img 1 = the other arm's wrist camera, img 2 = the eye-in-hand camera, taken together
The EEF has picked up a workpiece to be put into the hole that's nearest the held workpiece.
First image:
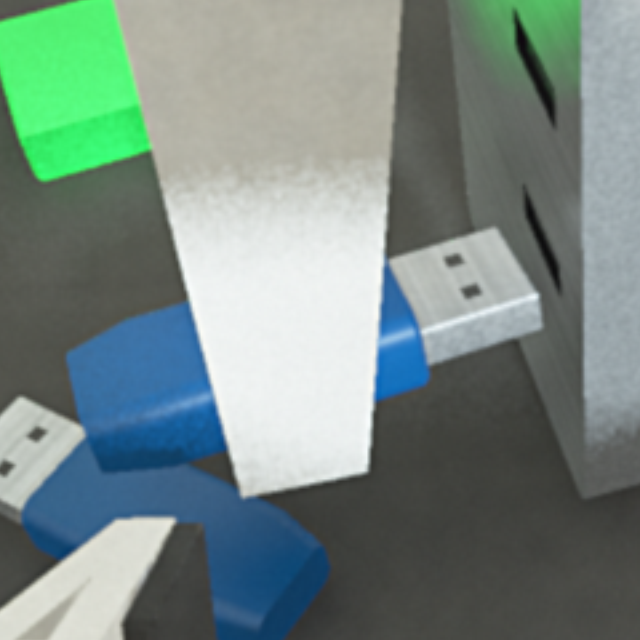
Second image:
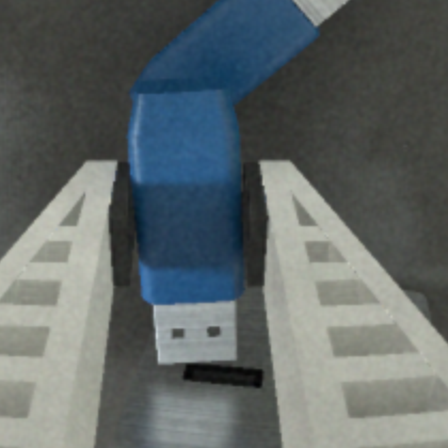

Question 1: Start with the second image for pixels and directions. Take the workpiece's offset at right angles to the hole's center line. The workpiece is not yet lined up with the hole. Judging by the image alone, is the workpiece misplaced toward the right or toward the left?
Toward the left
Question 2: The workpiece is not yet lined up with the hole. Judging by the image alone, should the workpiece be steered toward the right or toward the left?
Toward the right
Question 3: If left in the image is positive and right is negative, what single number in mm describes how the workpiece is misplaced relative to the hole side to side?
+4.1 mm
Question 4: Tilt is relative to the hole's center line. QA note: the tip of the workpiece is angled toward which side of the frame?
Right
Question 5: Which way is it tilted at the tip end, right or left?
right
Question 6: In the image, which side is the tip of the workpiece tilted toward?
Right
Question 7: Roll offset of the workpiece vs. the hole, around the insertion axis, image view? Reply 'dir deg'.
ccw 9
